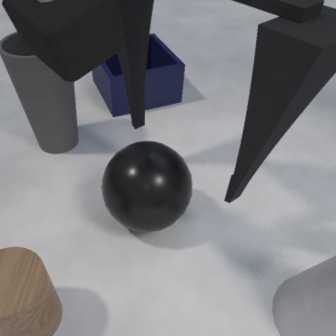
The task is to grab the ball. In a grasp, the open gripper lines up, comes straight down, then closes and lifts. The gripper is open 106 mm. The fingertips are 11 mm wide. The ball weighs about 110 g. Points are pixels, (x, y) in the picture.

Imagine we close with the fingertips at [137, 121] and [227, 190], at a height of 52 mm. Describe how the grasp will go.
A finger catches its edge, and pushes it aside.
